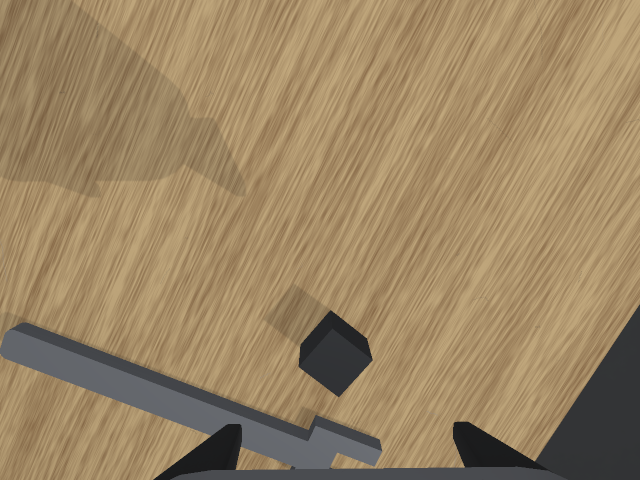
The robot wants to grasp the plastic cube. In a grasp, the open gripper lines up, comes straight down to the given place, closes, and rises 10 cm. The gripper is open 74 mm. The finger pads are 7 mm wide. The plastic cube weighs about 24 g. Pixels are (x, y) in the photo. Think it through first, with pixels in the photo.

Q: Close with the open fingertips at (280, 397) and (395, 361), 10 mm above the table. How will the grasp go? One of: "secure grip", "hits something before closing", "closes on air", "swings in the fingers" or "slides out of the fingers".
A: Way in: clear.
The fingers overlap it by 19 mm from their tips.
They meet a corner or a slope.
That's too steep for friction to hold.
Answer: slides out of the fingers
